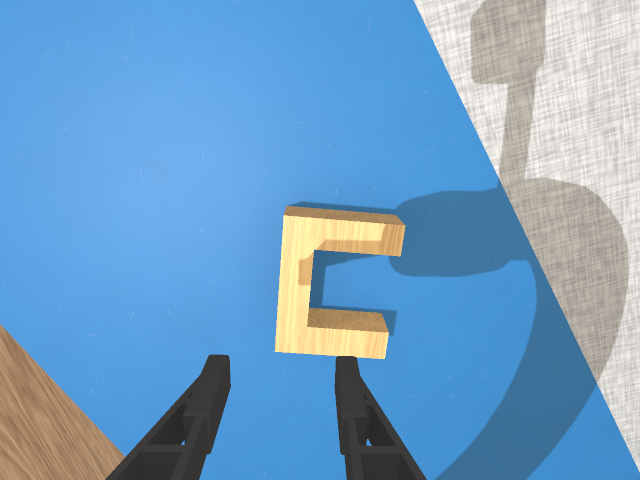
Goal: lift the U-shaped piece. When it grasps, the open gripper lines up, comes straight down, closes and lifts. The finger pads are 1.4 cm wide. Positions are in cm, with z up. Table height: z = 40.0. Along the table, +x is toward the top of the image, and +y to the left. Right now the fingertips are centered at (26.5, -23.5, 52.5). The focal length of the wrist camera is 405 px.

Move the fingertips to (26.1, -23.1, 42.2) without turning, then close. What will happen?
It's held firmly, and lifts cleanly.

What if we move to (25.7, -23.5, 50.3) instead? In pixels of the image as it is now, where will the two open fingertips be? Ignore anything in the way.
(239, 359) and (332, 360)

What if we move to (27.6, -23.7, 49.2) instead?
(246, 313) and (336, 314)

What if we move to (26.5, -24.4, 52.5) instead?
(250, 371) and (355, 372)

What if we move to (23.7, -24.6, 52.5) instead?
(259, 425) and (359, 426)
